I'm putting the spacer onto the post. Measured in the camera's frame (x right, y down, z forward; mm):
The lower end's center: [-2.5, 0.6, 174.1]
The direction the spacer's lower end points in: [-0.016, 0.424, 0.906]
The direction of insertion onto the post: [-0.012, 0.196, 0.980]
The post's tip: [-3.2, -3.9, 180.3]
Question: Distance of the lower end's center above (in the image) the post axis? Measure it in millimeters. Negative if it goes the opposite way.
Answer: -5.6

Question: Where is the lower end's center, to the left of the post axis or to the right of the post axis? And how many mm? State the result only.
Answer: right, 0.7 mm

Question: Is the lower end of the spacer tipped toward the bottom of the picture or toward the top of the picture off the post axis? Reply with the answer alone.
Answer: down
